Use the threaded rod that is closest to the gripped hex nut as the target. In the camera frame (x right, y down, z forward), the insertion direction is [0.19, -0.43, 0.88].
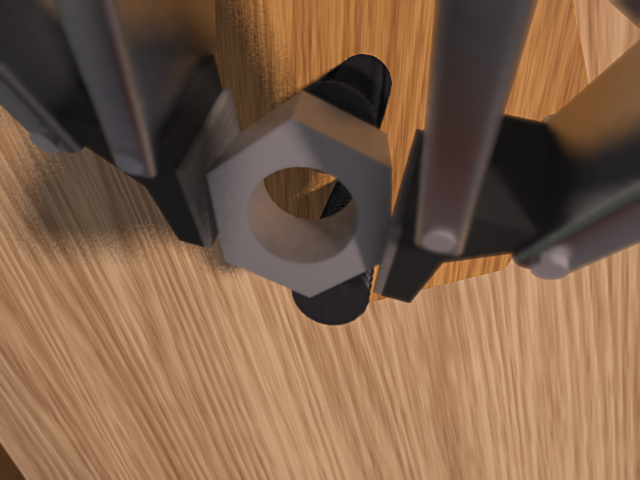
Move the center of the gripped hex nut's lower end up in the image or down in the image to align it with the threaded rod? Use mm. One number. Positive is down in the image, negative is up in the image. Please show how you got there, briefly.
Leading end at (310, 178), threaded rod at (330, 130)
Gap along the axis ≈ 2.8 mm
Pushed straight on, it lands at (312, 174)
Its miss has a component of 44.5 px down in the image
Scale that way ≈ 4.61 px/mm
Offset = 44.5 / 4.61 = 9.7 mm
So: -9.7
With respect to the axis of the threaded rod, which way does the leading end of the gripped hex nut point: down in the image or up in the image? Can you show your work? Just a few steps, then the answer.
Leading end at (310, 178)
10 mm back along its center line: (305, 200)
If it were straight, that would be at (300, 194)
The difference has a component of 5.6 px down in the image
At about 4.84 px/mm, that's 5.6 / 4.84 = 1.2 mm
Its back end leans asin(1.2 / 10) = 7° that way, so its leading end points up in the image
So: Up
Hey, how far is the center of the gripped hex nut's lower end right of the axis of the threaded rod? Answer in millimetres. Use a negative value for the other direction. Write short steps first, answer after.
Leading end at (310, 178), threaded rod at (330, 130)
Gap along the axis ≈ 2.8 mm
Pushed straight on, it lands at (312, 174)
Its miss has a component of 17.0 px left
Scale that way ≈ 4.64 px/mm
Offset = 17.0 / 4.64 = 3.7 mm
So: -3.7
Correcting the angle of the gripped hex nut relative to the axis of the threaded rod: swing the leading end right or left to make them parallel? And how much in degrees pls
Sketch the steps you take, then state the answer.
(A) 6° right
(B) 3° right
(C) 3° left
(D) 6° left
Leading end at (310, 178)
10 mm back along its center line: (305, 200)
If it were straight, that would be at (300, 194)
The difference has a component of 5.5 px right
At about 5.06 px/mm, that's 5.5 / 5.06 = 1.1 mm
Its back end leans asin(1.1 / 10) = 6° that way, so its leading end points left
So: A
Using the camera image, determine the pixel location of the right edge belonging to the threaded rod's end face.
(373, 132)
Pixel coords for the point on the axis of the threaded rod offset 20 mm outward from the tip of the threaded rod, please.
(311, 156)
